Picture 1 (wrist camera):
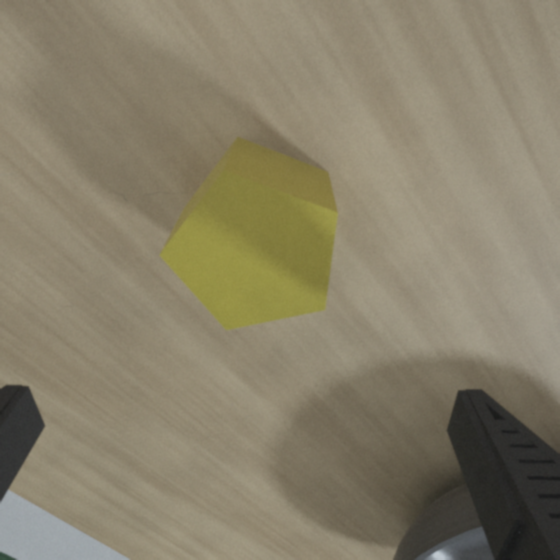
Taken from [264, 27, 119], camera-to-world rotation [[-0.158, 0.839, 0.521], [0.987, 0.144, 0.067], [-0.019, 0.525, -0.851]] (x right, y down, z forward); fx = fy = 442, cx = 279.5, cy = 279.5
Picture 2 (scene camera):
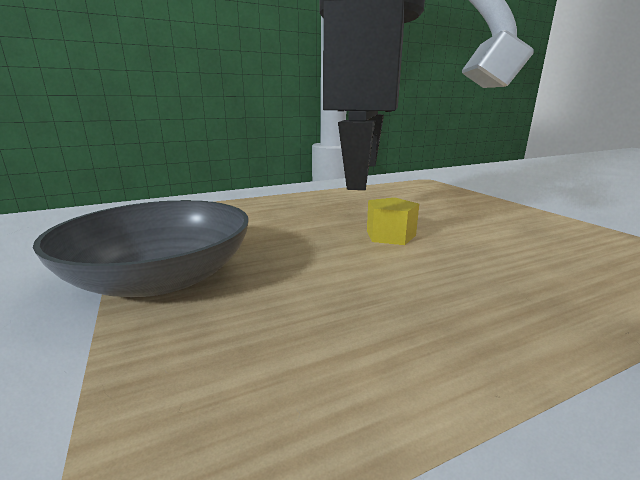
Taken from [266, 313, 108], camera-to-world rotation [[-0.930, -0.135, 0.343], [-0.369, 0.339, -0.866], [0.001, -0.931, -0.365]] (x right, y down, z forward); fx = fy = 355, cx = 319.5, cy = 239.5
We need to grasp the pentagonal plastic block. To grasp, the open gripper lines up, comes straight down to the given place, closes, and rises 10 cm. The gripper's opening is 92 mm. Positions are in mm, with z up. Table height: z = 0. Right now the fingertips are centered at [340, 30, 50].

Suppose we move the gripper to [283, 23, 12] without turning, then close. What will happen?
The fingers miss it, and close on air.

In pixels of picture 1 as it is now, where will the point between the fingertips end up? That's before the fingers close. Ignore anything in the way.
[256, 103]
